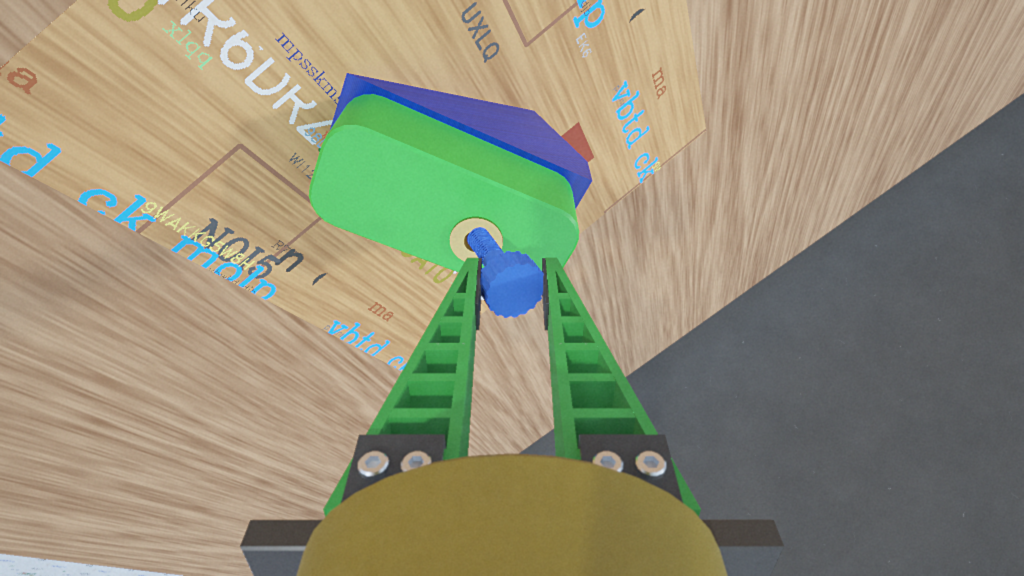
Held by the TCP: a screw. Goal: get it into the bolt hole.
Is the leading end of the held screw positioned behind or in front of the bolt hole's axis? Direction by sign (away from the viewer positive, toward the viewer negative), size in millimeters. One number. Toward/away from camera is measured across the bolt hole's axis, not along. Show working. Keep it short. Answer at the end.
Tip at (478,236), bolt hole at (476,241)
Gap along the axis ≈ 12.2 mm
Pushed straight in, it lands at (479,219)
Its miss has a component of 22.5 px toward the viewer
Scale that way ≈ 2.4 px/mm
Offset = 22.5 / 2.4 = 9.4 mm
Final answer: -9.4

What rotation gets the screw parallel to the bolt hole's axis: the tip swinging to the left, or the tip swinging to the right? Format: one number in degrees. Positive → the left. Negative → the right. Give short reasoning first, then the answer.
Tip at (478,236)
30 mm back along its center line: (510,282)
If it were straight, that would be at (473,287)
The difference has a component of 35.9 px to the right
At about 3.31 px/mm, that's 35.9 / 3.31 = 10.8 mm
Its back end leans asin(10.8 / 30) = 21° that way, so its tip points to the left
Final answer: -21

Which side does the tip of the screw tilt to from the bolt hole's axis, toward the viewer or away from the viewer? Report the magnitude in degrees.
4° away

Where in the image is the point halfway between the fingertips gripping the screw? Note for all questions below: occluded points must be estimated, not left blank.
(512,270)

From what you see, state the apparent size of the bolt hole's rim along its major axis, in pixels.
25

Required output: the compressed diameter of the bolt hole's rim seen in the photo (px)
21

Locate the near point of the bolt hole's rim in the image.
(477,230)

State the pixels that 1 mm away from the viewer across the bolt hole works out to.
2.3

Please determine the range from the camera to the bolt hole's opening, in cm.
22.3 cm
